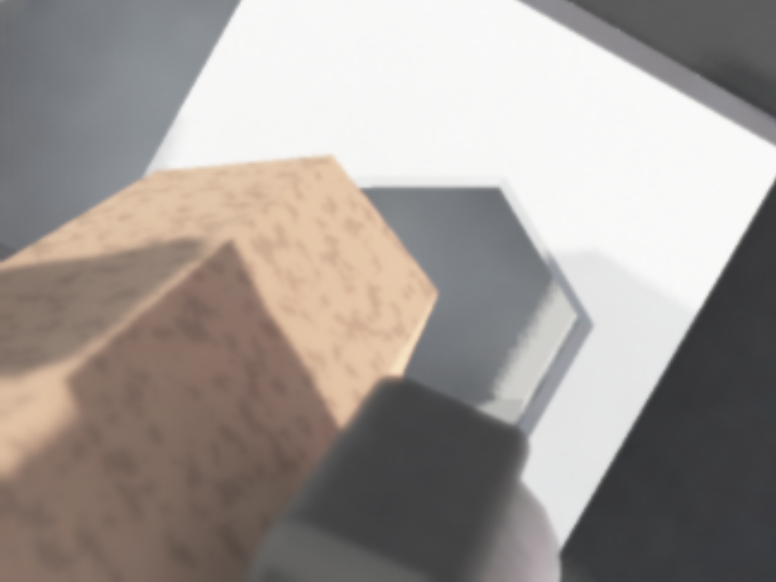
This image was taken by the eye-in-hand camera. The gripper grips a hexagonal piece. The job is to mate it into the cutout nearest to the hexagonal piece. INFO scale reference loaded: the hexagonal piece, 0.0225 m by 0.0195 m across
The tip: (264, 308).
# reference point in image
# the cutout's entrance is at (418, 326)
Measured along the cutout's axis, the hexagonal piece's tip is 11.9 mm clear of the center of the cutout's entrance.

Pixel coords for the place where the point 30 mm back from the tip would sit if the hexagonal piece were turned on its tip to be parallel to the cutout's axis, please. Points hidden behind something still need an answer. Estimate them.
(38, 504)

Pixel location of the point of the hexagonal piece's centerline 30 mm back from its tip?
(36, 548)

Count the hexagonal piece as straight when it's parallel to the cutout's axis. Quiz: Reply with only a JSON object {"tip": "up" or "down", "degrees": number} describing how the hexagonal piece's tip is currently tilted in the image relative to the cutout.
{"tip": "up", "degrees": 4}

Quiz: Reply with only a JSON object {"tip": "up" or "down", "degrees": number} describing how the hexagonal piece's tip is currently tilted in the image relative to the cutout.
{"tip": "up", "degrees": 4}

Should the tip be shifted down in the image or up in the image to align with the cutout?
Down

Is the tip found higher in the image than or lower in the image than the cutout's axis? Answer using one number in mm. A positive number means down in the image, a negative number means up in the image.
-4.8

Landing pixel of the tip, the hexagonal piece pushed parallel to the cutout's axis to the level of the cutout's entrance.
(317, 263)

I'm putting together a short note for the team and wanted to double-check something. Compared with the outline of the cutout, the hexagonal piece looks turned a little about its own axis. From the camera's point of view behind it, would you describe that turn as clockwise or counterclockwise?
Counterclockwise

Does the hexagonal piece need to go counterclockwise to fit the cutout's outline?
No

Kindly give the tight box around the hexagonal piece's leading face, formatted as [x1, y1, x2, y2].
[98, 155, 429, 457]
